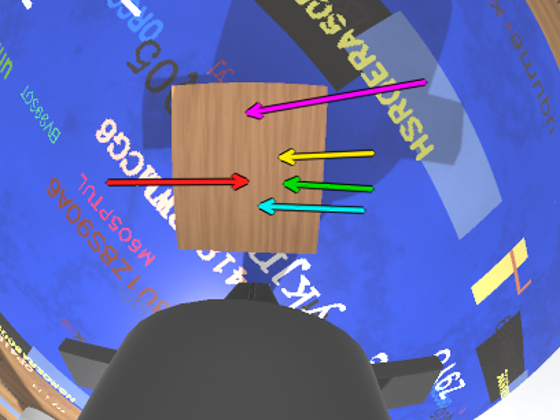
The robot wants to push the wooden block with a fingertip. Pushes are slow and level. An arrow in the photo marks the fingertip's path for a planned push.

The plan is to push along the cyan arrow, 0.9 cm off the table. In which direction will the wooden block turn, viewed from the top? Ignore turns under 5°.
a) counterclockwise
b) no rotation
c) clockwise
c
